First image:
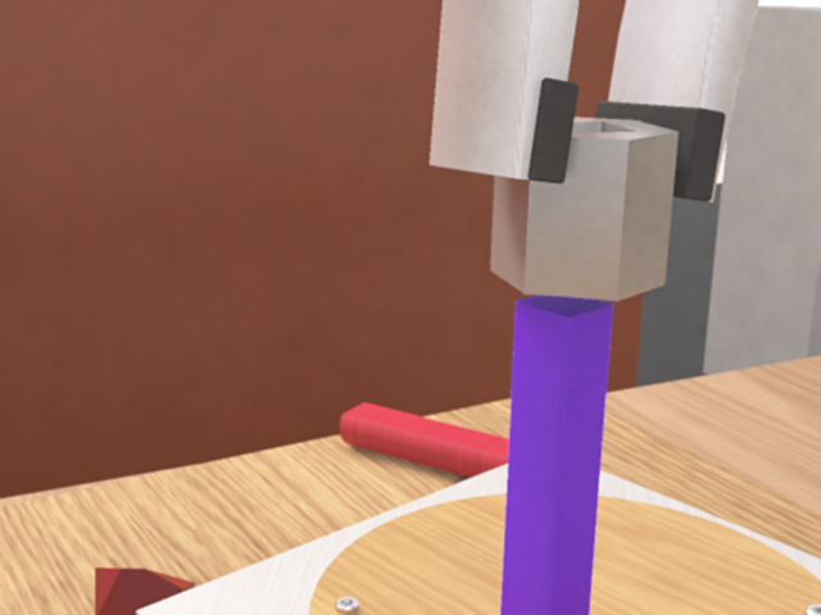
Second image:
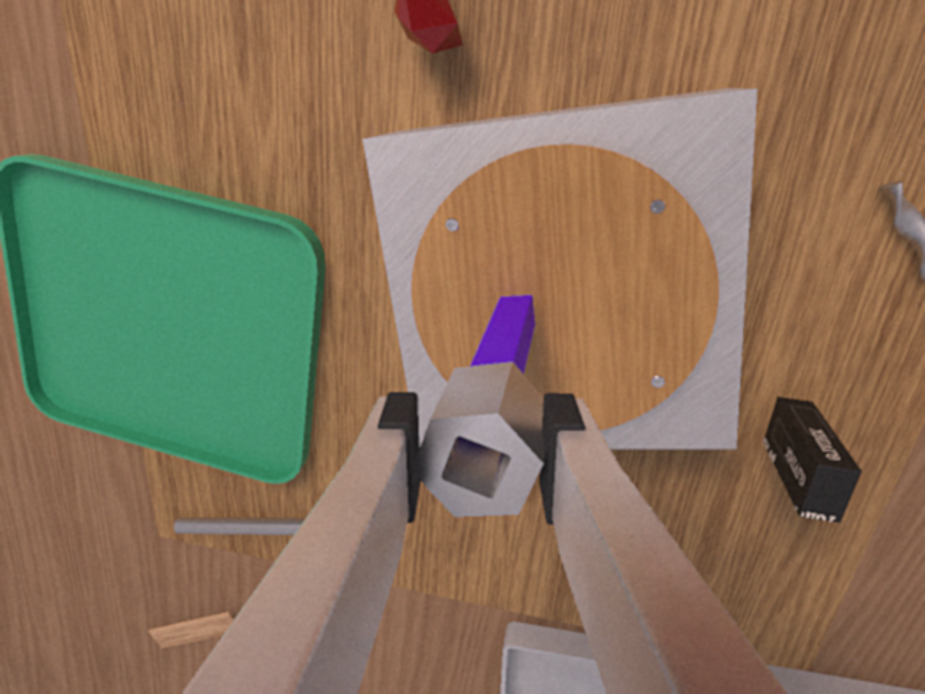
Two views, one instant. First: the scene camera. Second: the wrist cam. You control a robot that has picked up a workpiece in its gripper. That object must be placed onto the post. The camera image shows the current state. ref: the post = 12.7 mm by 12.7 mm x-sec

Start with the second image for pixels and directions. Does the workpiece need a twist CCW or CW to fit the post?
It needs a 26° twist CCW.
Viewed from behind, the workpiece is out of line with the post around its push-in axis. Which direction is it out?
Clockwise
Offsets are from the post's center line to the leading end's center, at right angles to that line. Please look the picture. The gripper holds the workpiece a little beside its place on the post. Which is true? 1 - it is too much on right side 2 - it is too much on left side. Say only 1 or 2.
1
